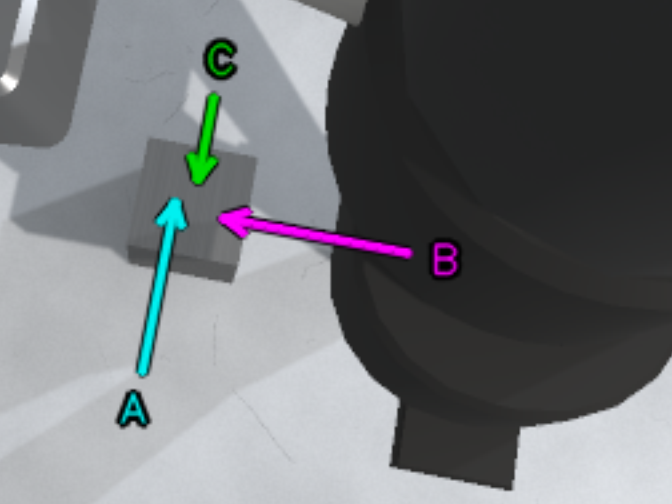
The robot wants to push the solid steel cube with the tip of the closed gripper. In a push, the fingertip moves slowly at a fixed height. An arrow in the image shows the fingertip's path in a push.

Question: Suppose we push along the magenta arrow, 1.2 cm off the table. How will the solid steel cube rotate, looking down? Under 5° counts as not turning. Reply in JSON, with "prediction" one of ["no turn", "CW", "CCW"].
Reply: {"prediction": "no turn"}
